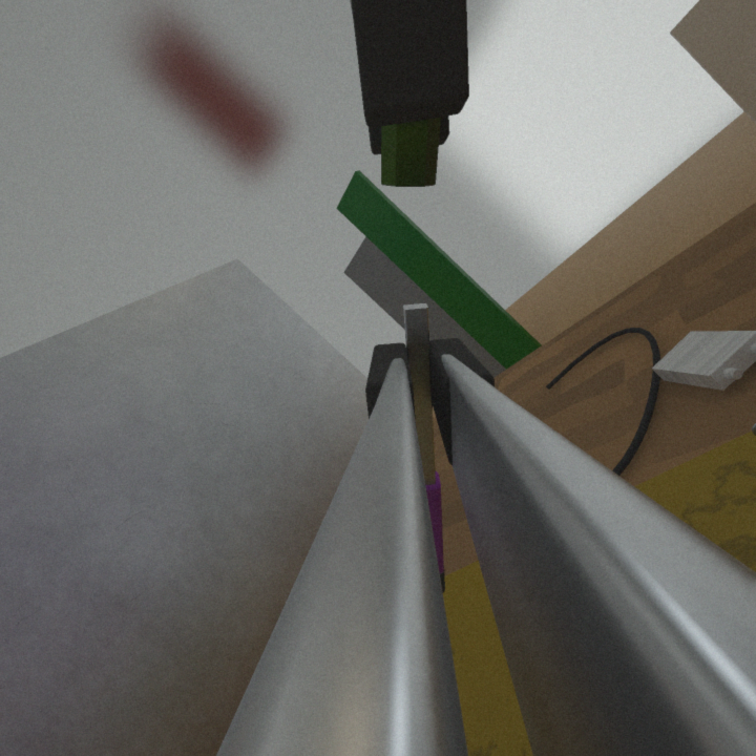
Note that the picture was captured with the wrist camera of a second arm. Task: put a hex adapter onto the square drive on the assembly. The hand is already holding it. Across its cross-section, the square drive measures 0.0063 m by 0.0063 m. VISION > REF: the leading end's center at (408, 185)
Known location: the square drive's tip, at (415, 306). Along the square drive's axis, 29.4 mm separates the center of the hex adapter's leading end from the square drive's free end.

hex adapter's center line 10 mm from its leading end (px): (410, 136)
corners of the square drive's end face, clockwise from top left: (403, 305), (426, 303), (428, 307), (404, 309)
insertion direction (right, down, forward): [0.10, 0.92, 0.38]
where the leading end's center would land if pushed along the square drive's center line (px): (415, 303)
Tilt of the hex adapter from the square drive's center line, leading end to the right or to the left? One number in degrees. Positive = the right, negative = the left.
-6
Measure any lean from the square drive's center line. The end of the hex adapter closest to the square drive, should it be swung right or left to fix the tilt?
It should be swung right.
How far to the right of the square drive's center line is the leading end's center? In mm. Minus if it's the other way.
-0.1
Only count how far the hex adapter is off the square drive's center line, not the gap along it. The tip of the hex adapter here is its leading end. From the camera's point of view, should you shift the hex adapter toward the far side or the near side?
The near side
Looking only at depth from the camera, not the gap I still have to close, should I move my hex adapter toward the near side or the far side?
Toward the near side.
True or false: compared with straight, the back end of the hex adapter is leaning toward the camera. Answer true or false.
true
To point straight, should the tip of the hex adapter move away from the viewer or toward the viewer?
toward
